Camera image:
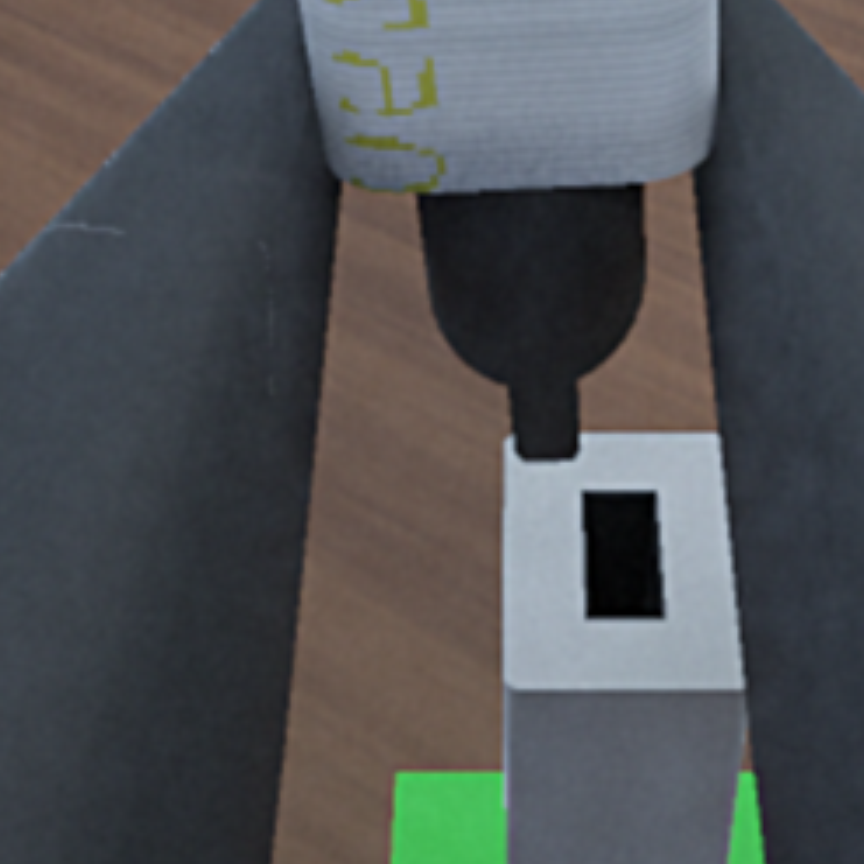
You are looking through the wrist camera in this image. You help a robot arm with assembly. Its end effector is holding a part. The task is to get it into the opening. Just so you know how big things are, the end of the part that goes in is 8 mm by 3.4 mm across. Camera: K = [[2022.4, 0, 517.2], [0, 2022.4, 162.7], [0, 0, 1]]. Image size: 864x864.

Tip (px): (548, 419)
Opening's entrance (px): (622, 553)
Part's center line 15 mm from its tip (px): (531, 201)
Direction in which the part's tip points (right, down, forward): [0.06, 0.76, 0.65]
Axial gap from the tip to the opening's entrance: 10.8 mm
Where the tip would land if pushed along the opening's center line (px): (546, 552)
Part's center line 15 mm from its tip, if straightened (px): (552, 201)
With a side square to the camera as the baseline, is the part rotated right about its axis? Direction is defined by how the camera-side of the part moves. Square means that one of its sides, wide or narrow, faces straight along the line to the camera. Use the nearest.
No
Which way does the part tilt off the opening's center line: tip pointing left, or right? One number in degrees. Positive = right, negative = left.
4
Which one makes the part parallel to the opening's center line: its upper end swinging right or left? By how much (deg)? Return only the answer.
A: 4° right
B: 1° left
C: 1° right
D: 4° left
A
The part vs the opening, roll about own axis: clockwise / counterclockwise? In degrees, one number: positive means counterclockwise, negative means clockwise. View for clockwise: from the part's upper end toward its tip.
0
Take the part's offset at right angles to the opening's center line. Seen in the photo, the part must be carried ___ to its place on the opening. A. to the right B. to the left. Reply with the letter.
A
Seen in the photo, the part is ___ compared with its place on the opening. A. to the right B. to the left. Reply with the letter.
B
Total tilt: 4°
